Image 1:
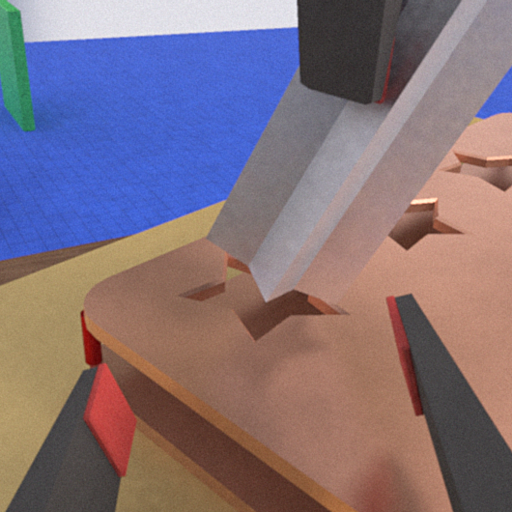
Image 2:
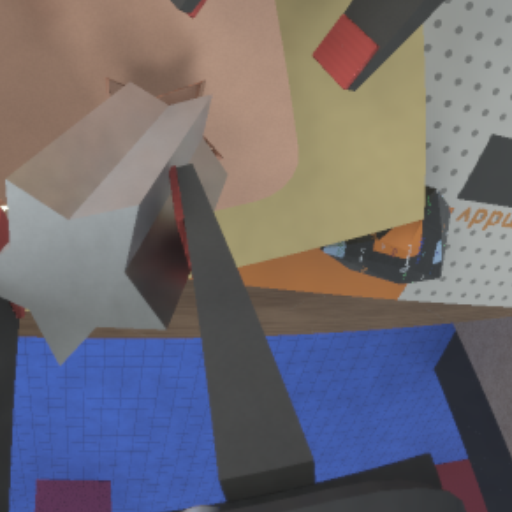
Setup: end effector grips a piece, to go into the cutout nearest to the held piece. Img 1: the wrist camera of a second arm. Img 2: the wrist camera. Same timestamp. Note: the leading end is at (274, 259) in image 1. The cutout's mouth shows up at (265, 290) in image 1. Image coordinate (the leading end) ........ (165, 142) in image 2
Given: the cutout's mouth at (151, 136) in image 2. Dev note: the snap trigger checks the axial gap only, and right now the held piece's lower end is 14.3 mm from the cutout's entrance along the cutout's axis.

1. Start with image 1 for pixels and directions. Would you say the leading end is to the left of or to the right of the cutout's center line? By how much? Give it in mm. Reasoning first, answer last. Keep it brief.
Leading end at (274, 259), cutout at (265, 290)
Gap along the axis ≈ 14.3 mm
Pushed straight in, it lands at (271, 305)
Its miss has a component of 6.9 px right
Scale that way ≈ 3.6 px/mm
Offset = 6.9 / 3.6 = 1.9 mm
Final answer: Right, 1.9 mm
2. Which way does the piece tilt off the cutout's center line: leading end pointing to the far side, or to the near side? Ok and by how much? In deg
Far side, 3 deg
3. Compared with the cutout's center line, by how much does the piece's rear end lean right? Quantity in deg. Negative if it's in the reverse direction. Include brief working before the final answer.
Leading end at (274, 259)
50 mm back along its center line: (379, 93)
If it were straight, that would be at (289, 64)
The difference has a component of 91.9 px right
At about 4.52 px/mm, that's 91.9 / 4.52 = 20.3 mm
Its rear end leans asin(20.3 / 50) = 24° that way, so its leading end points left
Final answer: 24
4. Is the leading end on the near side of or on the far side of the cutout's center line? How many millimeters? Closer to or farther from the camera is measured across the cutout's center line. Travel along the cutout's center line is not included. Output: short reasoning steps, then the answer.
Image 1: leading end at (274, 259), cutout at (265, 290)
Image 2: leading end at (165, 142), cutout at (151, 136)
Let g be the gap along the axis, d the offset away from image 1's camera, and s the offset to the right in image 1
s ≈ 1.9 mm
In image 1 it looks 8.1 mm out along the axis: 0.85 g + 0.53 d = 8.1
In image 2 it looks 3.7 mm across the axis (right is positive): -0.67 d - 0.74 s = 3.7
Solving: g = 14.3 mm, d = -7.6 mm
Final answer: Near side, 7.6 mm
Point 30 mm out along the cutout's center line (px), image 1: (272, 192)
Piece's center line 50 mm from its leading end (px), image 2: (115, 210)
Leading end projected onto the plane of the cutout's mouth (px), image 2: (160, 116)
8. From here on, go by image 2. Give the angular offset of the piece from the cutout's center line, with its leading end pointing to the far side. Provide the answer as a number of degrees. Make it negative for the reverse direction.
19
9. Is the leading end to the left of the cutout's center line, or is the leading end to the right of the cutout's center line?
Right
